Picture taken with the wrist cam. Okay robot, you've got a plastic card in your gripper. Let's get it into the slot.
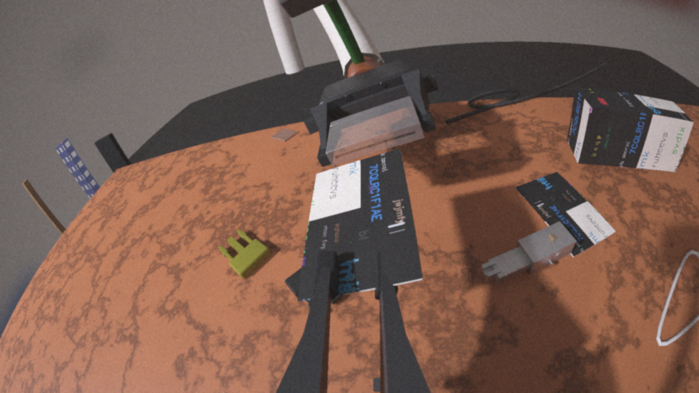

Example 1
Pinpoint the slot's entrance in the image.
x=374, y=145
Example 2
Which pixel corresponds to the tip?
x=357, y=161
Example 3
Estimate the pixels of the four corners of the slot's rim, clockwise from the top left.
x=334, y=156, x=415, y=130, x=416, y=134, x=336, y=159
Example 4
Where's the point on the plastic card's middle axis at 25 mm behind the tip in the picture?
x=356, y=189
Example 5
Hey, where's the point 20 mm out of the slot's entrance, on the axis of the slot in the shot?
x=376, y=163
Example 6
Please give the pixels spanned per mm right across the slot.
1.5
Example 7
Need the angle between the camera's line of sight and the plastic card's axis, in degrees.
37 degrees
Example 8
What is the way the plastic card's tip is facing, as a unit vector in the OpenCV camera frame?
[0.02, -0.70, 0.72]
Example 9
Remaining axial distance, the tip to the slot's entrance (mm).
19 mm
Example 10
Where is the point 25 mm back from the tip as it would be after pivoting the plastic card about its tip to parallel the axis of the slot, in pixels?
x=356, y=189
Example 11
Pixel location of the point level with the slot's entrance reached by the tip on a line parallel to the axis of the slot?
x=357, y=144
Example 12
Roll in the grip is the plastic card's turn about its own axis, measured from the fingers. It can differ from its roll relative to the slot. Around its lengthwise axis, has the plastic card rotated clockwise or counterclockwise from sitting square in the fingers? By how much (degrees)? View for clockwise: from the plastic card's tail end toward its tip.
Counterclockwise, 22 degrees
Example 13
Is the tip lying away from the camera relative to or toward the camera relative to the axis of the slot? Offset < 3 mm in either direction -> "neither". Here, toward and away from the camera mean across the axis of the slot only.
neither
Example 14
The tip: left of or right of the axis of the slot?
Left
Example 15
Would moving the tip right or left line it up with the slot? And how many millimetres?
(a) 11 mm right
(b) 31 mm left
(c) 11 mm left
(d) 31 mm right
a
